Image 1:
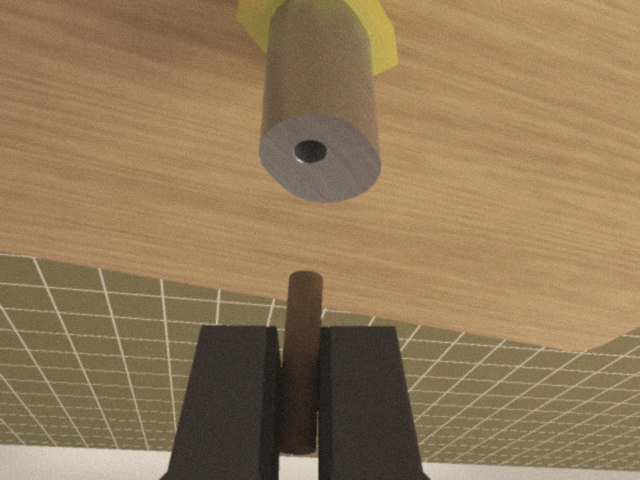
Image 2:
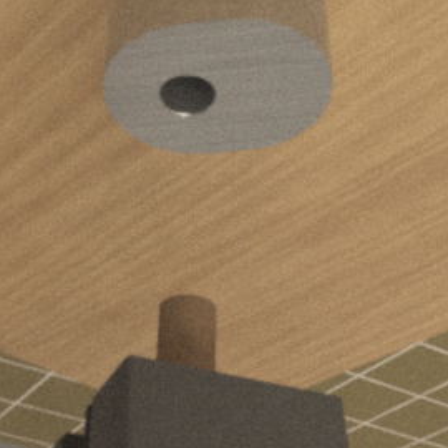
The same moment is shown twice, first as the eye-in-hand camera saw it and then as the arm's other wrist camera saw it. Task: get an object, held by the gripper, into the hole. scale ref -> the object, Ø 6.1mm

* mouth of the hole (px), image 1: (310, 152)
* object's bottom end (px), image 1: (306, 279)
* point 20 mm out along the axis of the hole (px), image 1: (309, 232)
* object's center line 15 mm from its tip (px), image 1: (301, 359)
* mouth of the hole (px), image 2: (187, 96)
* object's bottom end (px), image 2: (187, 308)
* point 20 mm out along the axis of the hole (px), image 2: (184, 229)
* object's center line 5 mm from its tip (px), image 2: (186, 351)
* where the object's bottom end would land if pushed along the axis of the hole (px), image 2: (192, 101)
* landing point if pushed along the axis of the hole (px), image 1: (307, 155)
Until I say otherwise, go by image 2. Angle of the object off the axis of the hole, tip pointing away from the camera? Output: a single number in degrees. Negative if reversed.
-2
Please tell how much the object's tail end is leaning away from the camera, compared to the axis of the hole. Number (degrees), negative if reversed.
2
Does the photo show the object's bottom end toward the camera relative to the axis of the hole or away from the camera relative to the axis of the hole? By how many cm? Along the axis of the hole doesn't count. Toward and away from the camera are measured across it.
0.09 cm away
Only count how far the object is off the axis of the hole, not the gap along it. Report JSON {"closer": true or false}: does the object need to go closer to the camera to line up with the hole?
{"closer": true}
